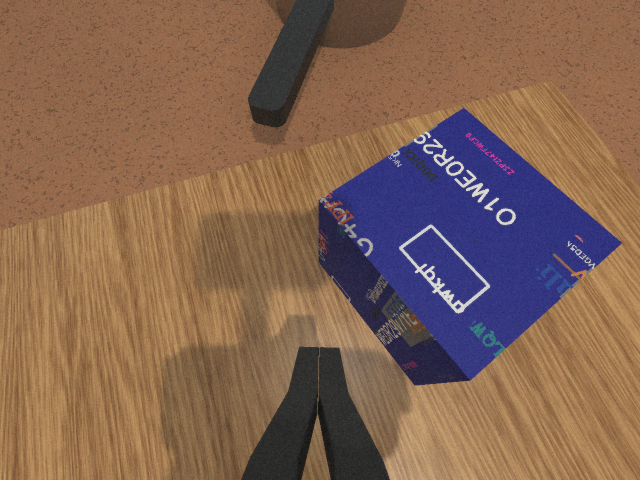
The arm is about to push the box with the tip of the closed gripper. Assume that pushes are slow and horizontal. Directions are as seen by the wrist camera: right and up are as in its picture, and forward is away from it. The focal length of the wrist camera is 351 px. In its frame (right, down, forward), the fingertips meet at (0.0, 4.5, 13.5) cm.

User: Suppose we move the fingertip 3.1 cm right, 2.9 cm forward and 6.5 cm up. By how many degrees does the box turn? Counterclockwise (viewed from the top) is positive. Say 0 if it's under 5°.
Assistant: -31

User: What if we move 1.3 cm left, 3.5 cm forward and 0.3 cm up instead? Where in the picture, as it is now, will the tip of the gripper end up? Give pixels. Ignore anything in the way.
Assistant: (292, 327)

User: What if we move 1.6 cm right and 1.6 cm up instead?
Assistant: (361, 317)
